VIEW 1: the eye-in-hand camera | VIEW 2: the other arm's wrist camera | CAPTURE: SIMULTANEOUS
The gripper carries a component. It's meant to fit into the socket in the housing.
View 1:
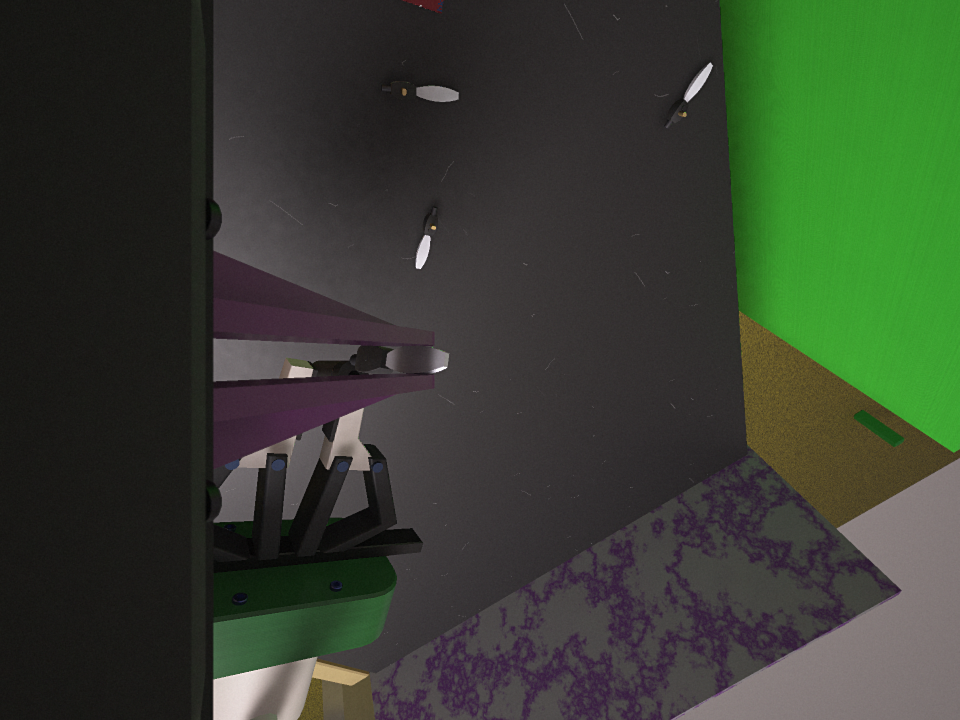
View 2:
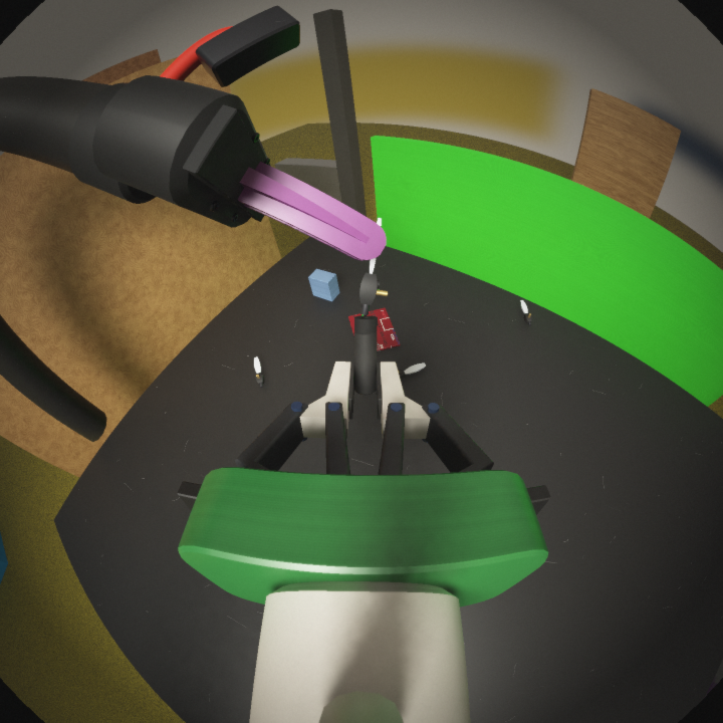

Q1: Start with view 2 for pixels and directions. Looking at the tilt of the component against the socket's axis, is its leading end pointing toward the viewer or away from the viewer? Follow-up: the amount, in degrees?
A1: Toward, 1°
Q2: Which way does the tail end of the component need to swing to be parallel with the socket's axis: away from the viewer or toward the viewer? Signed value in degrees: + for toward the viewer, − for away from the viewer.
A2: 1
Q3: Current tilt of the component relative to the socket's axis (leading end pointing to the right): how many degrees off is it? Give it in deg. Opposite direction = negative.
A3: -9
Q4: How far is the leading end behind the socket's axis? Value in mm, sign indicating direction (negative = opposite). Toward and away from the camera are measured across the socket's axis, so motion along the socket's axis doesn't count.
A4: 5.6
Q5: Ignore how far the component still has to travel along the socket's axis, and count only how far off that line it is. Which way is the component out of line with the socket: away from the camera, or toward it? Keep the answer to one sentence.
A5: It is out of line away from the camera.
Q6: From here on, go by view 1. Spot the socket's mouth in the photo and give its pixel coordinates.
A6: (353, 376)
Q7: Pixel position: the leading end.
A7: (354, 359)
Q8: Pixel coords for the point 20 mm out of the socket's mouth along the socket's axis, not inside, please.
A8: (377, 378)
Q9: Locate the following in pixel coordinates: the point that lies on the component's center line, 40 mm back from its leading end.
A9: (428, 360)
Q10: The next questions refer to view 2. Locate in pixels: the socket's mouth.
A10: (365, 317)
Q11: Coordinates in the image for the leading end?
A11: (364, 314)
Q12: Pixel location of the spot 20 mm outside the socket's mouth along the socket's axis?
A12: (366, 275)
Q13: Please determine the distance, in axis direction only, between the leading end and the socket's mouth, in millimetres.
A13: 0.4 mm
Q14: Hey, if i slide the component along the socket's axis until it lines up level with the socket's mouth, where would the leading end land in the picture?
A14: (364, 315)
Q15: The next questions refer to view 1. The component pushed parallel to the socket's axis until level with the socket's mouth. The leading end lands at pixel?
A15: (354, 359)
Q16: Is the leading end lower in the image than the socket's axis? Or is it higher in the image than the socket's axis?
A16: Higher
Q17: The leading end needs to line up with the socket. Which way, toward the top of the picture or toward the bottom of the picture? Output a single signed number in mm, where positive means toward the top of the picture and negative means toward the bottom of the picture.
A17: -5.6
